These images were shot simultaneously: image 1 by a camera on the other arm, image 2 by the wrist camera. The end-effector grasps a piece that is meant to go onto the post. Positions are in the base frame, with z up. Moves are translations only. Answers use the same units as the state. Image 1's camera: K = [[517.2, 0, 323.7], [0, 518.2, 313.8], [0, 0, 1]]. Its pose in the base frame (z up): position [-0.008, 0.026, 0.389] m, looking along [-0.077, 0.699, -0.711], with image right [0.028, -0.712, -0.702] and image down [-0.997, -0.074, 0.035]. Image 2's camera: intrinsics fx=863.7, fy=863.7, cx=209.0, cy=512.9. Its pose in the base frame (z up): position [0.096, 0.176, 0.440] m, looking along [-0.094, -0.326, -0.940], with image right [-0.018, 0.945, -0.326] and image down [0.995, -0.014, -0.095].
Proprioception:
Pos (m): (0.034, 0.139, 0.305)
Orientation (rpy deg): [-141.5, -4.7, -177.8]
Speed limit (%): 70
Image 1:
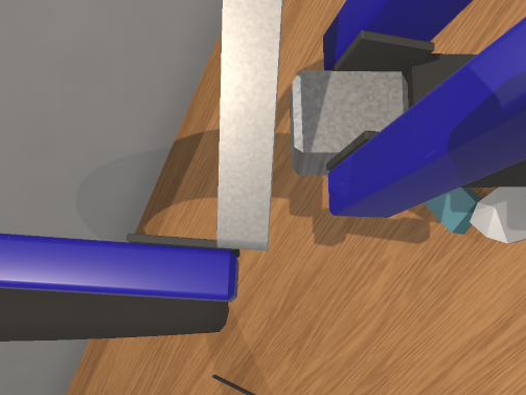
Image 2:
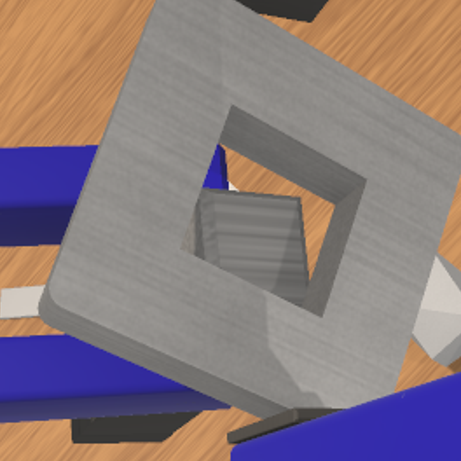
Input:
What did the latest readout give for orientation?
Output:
[-141.5, -4.7, -177.8]

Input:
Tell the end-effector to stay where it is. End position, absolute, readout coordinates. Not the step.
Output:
(0.034, 0.139, 0.305)
